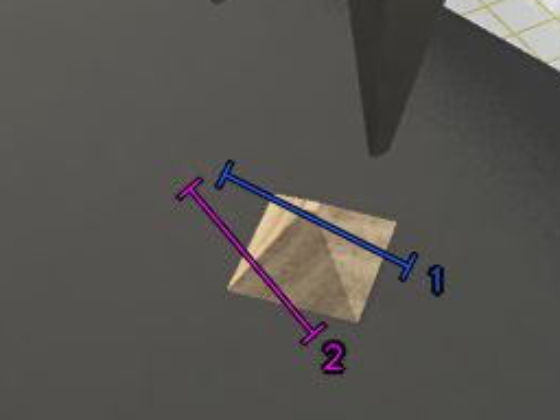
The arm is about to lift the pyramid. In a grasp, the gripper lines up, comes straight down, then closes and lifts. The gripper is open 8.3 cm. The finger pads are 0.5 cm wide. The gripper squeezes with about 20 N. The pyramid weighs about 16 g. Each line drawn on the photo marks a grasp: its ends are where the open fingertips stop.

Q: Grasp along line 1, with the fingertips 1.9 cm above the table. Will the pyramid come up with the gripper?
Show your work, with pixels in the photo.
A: Open fingertips: (224, 174) and (408, 266)
Way in: clear.
The fingers overlap it by 0.9 cm from their tips.
They meet a corner or a slope.
That's too steep for friction to hold.
Answer: No.
